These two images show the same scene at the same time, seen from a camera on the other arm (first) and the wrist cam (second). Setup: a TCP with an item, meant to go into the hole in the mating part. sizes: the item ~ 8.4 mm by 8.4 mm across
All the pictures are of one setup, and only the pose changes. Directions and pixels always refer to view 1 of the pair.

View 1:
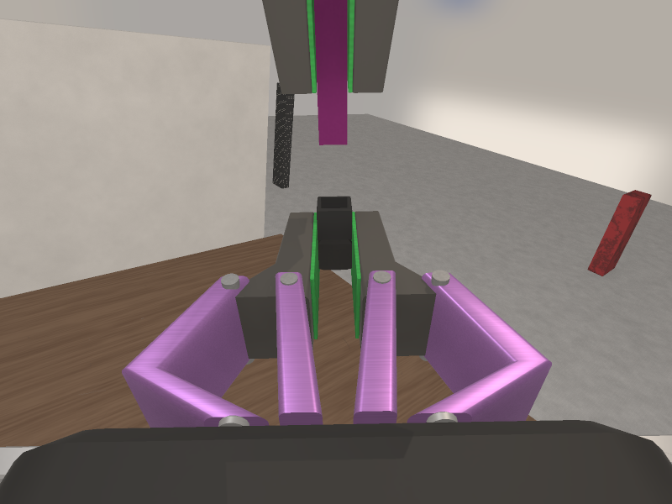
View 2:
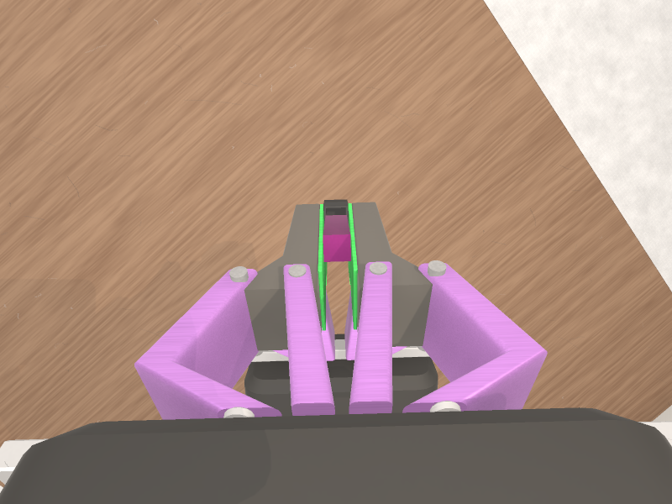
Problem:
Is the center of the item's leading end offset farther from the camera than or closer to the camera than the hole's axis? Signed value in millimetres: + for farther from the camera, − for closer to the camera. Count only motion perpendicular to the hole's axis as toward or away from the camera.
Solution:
0.0
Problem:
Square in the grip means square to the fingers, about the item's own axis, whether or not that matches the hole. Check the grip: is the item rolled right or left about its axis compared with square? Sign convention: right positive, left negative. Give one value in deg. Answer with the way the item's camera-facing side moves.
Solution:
0
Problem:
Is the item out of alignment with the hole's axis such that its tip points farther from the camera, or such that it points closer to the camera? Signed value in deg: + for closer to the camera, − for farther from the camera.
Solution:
0
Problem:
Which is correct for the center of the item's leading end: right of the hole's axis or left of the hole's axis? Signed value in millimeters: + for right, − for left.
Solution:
0.0

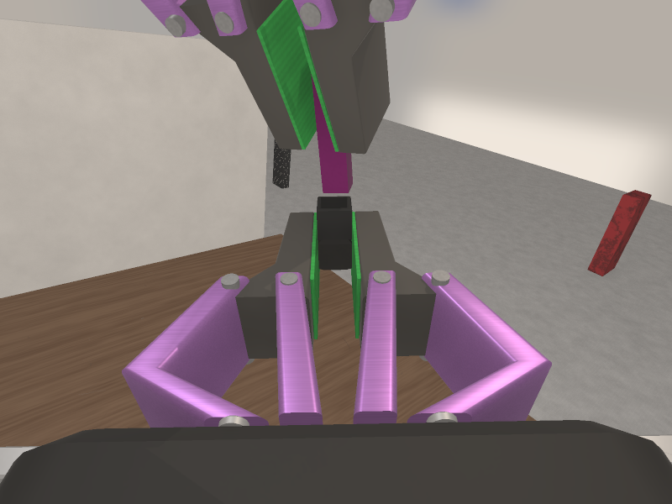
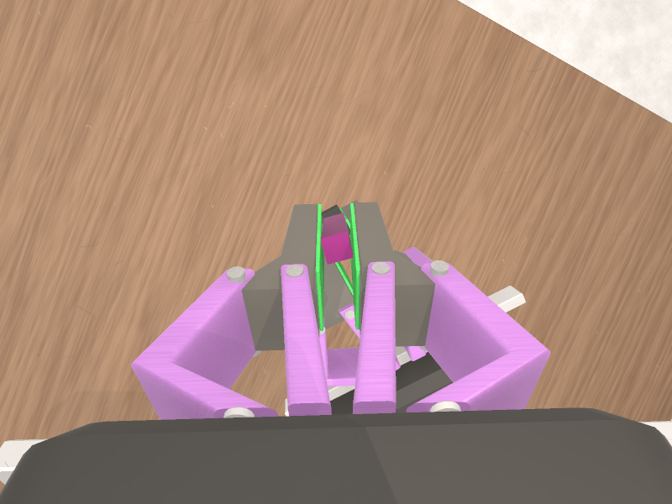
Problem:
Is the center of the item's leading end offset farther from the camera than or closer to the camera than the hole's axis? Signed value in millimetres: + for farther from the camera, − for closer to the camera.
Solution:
1.2
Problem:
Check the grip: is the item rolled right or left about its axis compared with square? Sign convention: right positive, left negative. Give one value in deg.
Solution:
13
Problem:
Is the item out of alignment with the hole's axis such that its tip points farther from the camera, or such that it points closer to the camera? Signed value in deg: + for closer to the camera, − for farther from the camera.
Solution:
0
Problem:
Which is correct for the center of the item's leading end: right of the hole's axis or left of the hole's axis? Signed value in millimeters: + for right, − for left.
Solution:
1.4

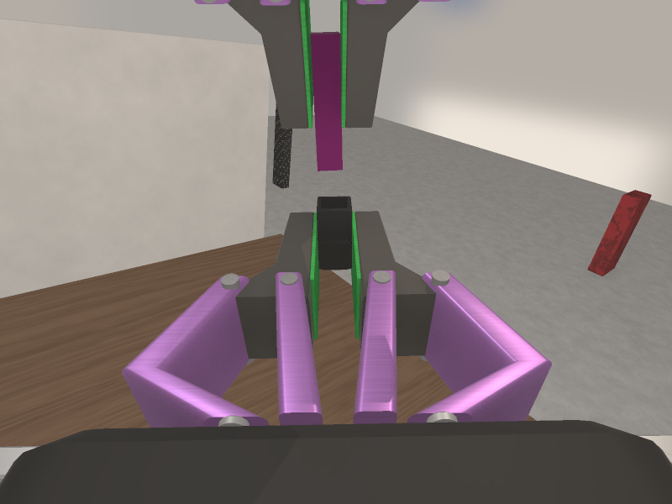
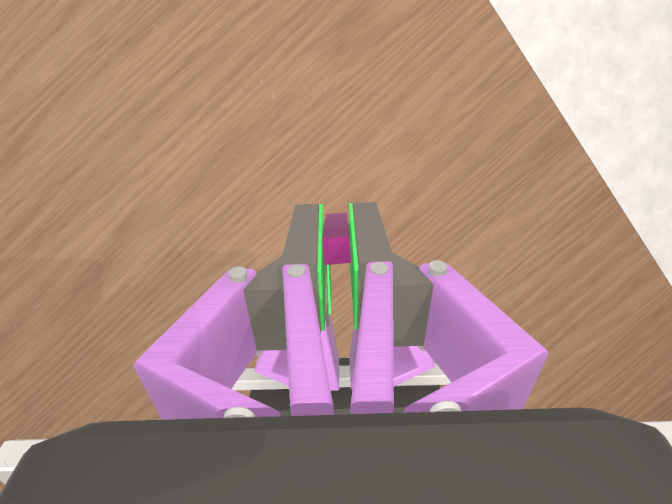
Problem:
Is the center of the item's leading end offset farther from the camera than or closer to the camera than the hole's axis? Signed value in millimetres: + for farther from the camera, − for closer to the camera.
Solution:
11.4
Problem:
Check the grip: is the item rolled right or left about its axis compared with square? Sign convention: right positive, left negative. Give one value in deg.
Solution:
3
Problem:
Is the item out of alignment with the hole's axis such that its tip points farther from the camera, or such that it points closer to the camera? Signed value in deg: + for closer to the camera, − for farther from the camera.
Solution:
-2
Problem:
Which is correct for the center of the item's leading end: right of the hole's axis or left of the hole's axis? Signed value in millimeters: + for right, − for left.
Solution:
-1.4

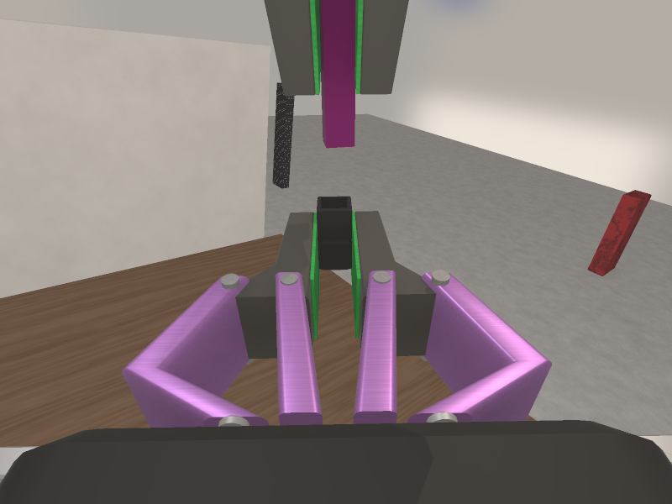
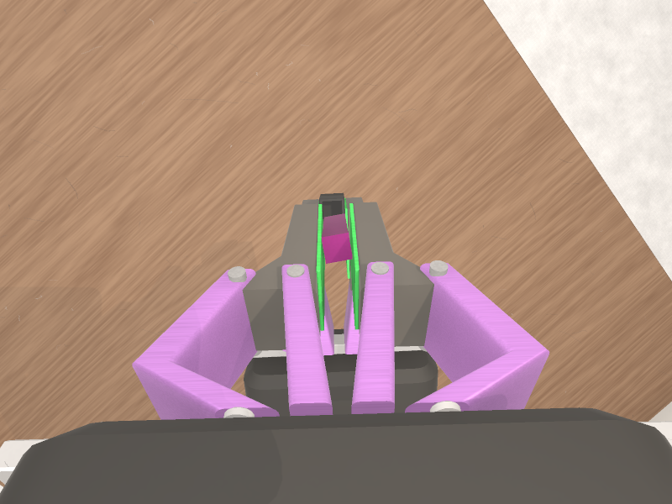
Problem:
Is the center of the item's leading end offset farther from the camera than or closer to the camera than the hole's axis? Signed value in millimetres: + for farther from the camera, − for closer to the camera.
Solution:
-3.1
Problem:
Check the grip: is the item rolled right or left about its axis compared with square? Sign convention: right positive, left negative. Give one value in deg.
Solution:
9
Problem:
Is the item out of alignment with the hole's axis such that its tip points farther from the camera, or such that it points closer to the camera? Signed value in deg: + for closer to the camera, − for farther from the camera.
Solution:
0
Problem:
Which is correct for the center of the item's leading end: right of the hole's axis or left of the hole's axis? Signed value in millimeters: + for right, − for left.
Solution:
1.6
